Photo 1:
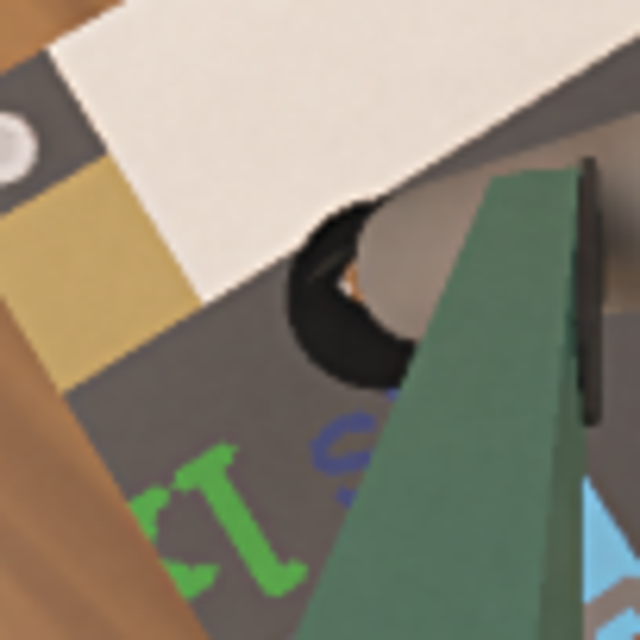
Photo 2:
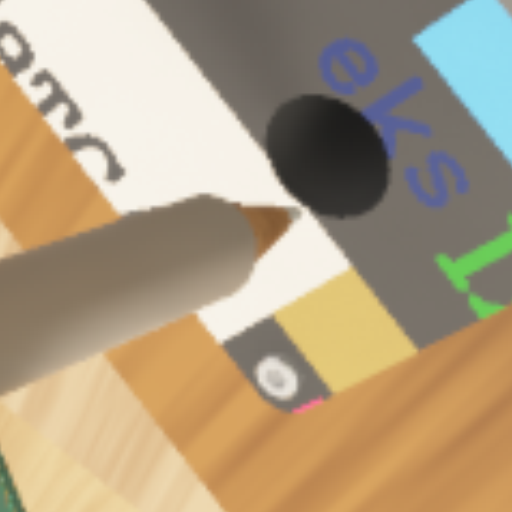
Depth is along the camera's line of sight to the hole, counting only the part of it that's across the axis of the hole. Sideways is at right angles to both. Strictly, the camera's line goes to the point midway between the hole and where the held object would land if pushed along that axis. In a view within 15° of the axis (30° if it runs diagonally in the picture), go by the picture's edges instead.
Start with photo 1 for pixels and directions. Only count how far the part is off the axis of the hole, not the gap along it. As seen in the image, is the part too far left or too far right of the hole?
Too far left
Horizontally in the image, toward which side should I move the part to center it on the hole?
The right.
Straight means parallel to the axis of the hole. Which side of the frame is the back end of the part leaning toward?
Right
